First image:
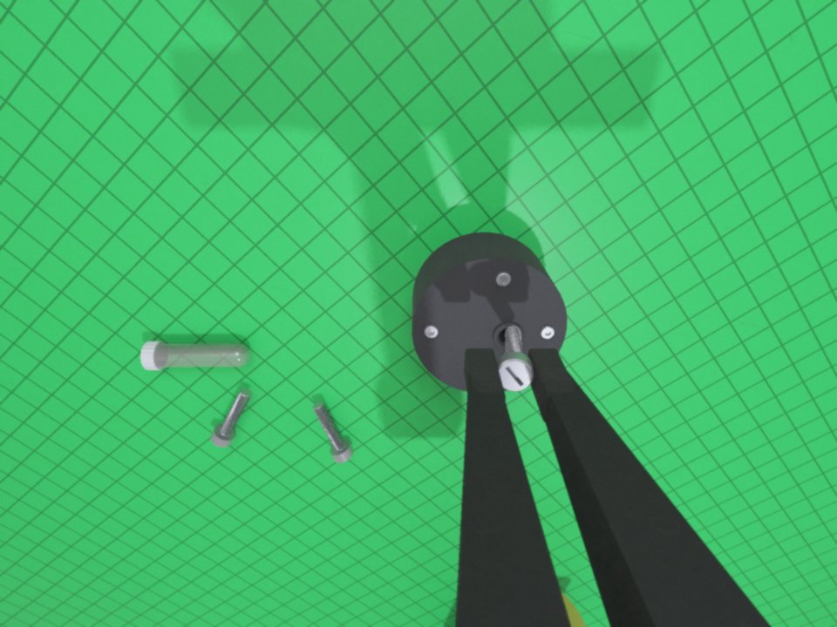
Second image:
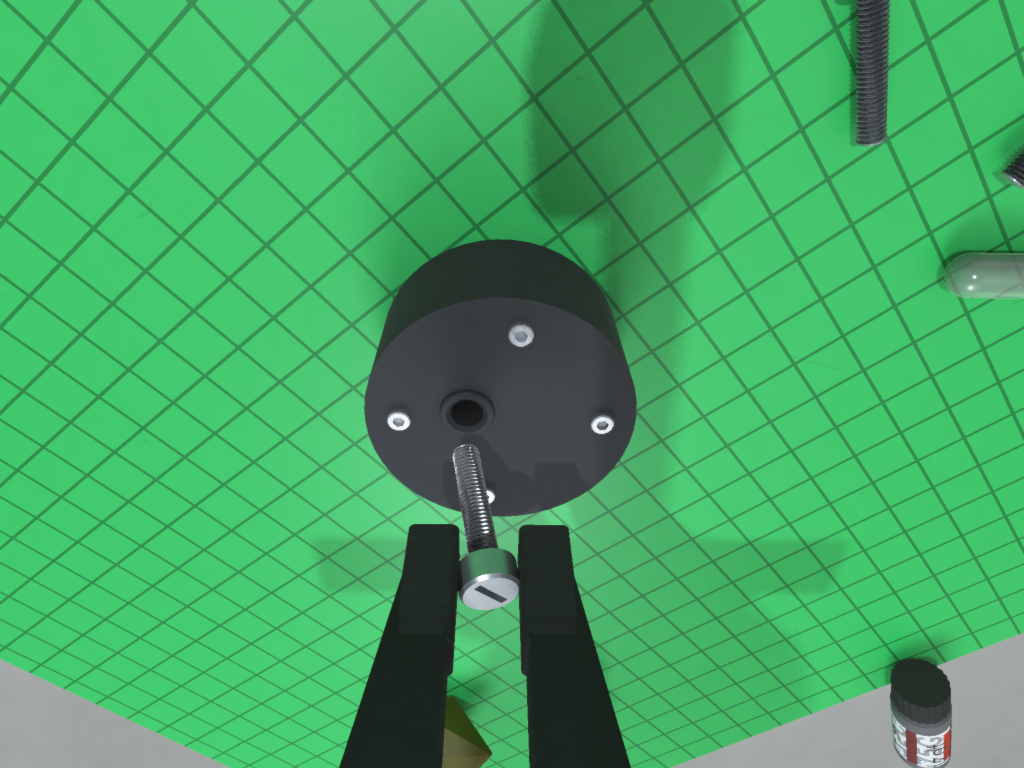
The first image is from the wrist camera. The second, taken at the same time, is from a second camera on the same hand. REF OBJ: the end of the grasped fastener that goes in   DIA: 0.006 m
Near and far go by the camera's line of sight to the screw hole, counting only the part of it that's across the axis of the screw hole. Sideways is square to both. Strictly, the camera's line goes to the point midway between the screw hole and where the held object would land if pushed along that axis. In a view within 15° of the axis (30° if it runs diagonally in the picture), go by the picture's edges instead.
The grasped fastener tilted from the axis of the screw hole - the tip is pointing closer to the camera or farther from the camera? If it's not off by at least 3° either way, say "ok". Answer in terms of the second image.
Closer
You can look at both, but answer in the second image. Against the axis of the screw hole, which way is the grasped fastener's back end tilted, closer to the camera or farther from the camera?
Farther
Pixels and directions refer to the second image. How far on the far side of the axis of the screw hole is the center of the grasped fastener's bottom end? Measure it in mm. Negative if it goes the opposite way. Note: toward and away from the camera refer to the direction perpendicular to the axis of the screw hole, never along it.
5.5
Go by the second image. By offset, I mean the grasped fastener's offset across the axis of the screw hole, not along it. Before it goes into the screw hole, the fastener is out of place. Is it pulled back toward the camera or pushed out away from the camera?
Pushed out
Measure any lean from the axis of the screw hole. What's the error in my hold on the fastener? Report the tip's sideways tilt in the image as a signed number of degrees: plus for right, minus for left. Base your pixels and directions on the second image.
-10°
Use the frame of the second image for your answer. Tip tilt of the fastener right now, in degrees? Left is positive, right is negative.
+10°
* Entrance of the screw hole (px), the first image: [508, 337]
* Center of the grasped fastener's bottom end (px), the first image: [512, 332]
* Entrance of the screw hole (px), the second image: [466, 415]
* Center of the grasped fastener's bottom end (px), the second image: [465, 452]
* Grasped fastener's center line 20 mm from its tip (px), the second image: [478, 526]
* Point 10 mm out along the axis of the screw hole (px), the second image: [465, 444]
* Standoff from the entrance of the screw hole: 6.1 mm
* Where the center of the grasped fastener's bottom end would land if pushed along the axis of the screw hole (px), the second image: [466, 435]
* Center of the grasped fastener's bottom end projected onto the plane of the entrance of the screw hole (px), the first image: [510, 325]
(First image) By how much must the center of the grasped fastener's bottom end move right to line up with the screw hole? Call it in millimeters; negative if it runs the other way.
-2.0
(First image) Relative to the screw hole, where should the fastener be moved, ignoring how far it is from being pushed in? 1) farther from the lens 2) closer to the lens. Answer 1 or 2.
1
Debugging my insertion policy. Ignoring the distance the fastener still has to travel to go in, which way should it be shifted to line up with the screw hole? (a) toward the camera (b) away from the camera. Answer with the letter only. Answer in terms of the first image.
b
